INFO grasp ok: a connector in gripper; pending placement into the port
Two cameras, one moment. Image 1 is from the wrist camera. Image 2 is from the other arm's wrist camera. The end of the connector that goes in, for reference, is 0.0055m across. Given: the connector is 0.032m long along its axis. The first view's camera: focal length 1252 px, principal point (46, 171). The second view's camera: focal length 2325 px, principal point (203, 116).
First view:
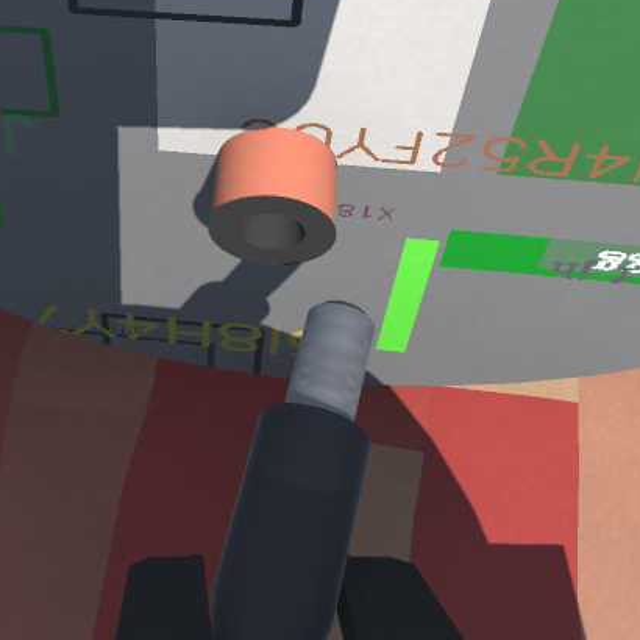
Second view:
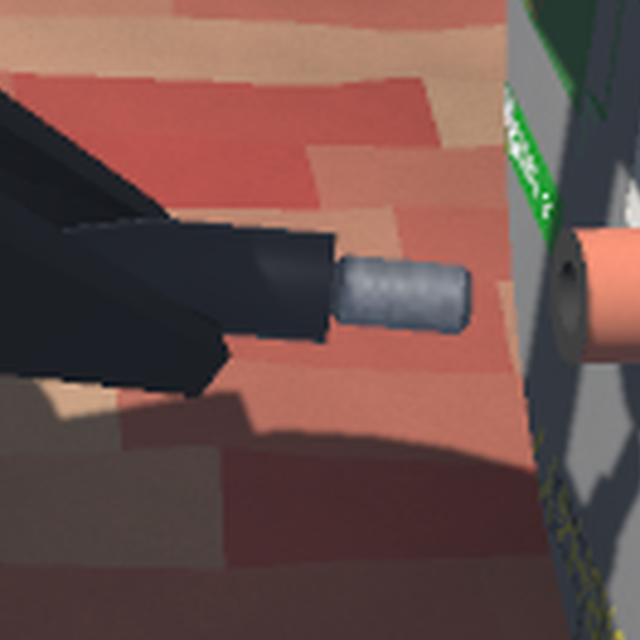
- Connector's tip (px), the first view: (343, 313)
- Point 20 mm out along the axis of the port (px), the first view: (257, 436)
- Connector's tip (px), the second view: (470, 300)
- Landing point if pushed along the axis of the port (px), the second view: (594, 298)
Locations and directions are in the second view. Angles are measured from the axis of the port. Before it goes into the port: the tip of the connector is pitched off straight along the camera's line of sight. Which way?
Toward the lens
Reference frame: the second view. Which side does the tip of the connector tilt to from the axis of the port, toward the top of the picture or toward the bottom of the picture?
Down
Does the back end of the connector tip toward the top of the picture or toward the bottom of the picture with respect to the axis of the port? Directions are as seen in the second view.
Up
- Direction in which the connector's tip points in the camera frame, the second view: [1.00, 0.09, -0.03]
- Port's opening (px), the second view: (569, 297)
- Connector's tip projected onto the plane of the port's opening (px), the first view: (346, 212)
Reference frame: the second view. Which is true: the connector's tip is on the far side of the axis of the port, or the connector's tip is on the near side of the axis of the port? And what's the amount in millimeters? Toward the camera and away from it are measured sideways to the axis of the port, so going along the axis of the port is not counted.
7.4 mm to the near side
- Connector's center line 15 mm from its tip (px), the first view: (303, 478)
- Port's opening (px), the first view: (271, 231)
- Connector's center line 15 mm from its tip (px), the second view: (280, 284)
